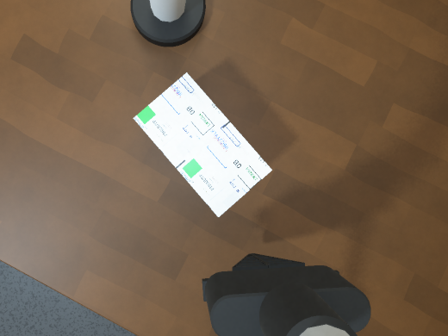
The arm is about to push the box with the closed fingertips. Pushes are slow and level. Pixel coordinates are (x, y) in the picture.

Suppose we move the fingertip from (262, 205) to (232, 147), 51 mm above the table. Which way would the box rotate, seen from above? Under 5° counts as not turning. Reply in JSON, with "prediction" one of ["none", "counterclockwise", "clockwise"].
{"prediction": "counterclockwise"}
